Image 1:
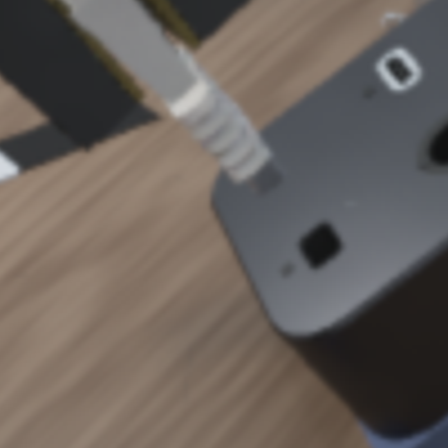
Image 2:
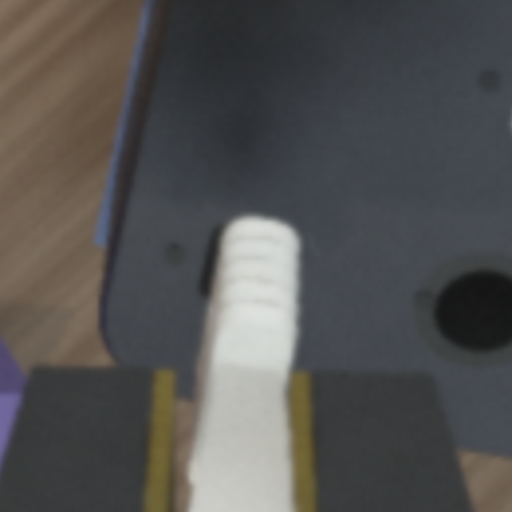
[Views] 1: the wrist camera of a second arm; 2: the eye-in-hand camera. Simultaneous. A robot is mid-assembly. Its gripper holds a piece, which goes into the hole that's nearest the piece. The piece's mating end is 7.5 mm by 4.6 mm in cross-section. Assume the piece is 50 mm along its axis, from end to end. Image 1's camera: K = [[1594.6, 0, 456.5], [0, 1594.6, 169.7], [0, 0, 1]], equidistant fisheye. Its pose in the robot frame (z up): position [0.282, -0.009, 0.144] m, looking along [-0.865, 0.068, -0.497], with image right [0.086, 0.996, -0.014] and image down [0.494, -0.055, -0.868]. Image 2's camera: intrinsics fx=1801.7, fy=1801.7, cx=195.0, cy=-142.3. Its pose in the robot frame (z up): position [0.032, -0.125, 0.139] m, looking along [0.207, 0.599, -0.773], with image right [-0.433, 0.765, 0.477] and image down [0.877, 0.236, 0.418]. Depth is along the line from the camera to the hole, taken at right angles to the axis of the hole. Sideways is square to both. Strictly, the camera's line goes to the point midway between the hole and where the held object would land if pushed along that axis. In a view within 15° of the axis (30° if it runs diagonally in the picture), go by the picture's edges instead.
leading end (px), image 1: (266, 175)
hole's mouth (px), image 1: (320, 245)
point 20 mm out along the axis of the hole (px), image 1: (237, 149)
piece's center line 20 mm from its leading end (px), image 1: (177, 80)
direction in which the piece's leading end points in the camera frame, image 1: [0.52, 0.62, 0.59]
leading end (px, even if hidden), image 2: (249, 263)
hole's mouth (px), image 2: (234, 265)
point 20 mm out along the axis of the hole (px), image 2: (232, 406)
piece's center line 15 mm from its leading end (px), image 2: (242, 372)
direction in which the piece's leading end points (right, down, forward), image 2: [0.07, -0.36, 0.93]
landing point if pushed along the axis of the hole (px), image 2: (249, 200)
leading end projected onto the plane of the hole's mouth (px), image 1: (305, 220)
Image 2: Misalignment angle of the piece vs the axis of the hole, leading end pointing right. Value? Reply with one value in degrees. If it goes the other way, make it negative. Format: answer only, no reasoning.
2
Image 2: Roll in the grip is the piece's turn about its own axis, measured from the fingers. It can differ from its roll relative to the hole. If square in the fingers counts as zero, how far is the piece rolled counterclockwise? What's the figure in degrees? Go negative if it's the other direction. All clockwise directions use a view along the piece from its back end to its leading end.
-9
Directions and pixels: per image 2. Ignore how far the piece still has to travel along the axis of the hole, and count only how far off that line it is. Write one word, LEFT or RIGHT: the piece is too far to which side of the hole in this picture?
RIGHT
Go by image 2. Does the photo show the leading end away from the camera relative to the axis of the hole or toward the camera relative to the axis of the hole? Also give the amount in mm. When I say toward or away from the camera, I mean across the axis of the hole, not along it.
toward, 6.9 mm
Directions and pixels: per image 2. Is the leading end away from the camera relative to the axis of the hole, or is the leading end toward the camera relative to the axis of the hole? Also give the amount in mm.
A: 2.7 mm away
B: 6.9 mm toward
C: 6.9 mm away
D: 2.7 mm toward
B
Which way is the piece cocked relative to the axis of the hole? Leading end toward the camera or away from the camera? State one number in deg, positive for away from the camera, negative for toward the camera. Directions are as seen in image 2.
1
